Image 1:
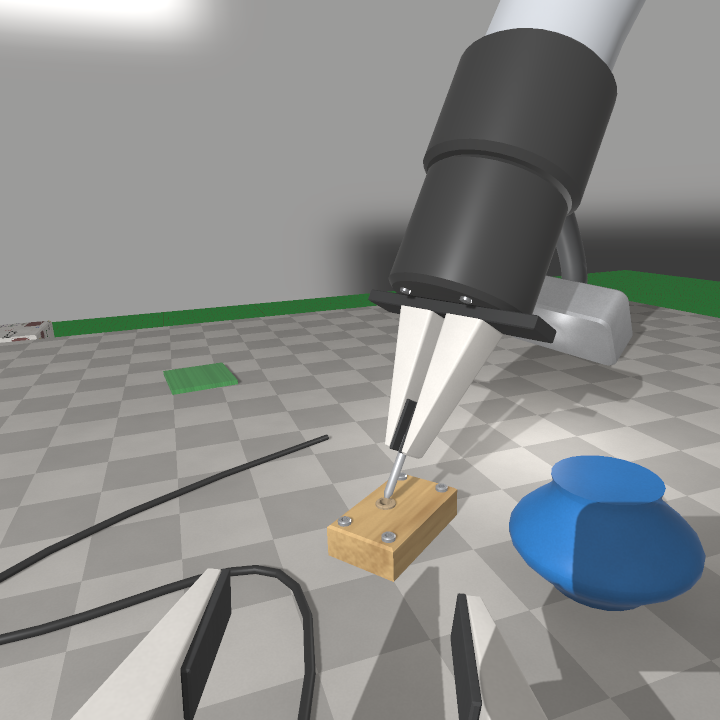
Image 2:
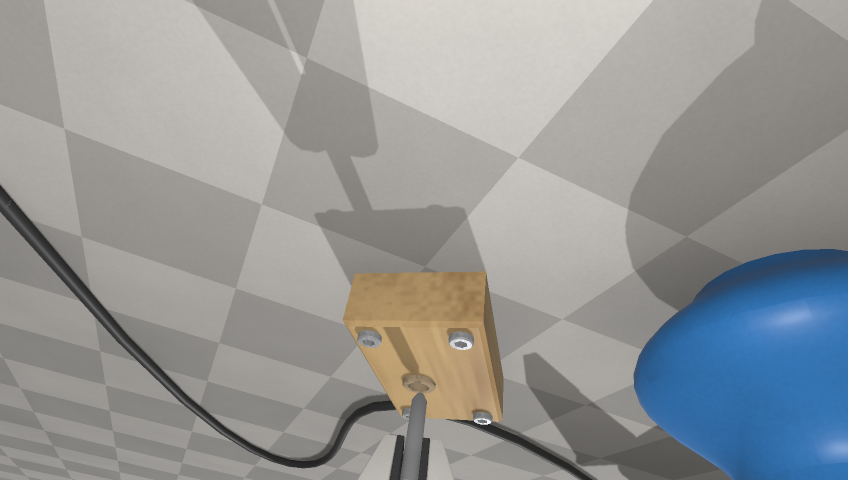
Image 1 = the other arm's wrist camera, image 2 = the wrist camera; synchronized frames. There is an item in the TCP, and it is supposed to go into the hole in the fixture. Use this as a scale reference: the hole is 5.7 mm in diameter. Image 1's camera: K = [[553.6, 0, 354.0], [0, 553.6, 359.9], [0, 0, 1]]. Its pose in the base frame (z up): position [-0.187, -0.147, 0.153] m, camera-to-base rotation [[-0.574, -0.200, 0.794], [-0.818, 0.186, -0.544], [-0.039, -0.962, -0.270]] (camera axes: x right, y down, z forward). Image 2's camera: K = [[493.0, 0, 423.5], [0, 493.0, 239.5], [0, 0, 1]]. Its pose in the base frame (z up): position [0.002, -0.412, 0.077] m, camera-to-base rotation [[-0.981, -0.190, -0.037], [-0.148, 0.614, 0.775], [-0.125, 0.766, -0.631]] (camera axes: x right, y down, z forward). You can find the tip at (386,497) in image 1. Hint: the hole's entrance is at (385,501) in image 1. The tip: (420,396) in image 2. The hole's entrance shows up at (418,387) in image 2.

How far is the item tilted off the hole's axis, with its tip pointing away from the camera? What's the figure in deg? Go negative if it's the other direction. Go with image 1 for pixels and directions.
-20.8

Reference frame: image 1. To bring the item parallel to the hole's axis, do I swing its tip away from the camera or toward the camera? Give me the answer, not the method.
Away

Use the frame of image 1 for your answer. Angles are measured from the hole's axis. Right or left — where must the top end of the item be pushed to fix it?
It must be pushed to the left.

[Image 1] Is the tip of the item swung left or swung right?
It's swung left.
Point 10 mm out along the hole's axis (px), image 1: (385,481)
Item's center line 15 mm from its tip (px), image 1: (397,466)
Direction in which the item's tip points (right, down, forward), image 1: [-0.34, 0.94, -0.06]
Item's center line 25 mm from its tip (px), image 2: (410,469)
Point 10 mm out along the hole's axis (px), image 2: (413,423)
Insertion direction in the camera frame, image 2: [0.12, -0.77, 0.63]
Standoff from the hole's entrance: 2 mm
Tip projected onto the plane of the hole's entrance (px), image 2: (421,387)
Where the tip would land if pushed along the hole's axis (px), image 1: (386,502)

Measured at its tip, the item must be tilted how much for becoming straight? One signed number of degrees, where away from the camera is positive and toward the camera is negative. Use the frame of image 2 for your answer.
-29.5°

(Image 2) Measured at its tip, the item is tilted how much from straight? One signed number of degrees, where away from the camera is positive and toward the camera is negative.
+29.5°
